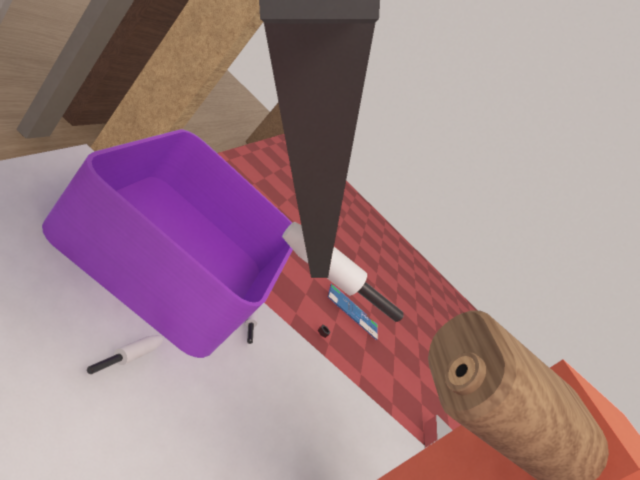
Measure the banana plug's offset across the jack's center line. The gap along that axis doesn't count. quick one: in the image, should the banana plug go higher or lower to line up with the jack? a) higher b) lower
b
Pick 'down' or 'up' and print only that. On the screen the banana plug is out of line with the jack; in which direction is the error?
up
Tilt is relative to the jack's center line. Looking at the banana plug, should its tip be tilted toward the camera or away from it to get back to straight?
away
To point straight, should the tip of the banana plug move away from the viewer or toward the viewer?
away
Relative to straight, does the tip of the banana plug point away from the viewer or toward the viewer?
toward
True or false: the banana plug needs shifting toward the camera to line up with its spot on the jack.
True
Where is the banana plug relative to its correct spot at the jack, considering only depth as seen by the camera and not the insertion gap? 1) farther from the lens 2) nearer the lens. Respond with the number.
1
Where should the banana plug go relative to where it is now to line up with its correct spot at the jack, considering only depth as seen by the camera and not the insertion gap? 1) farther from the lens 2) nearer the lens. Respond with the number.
2
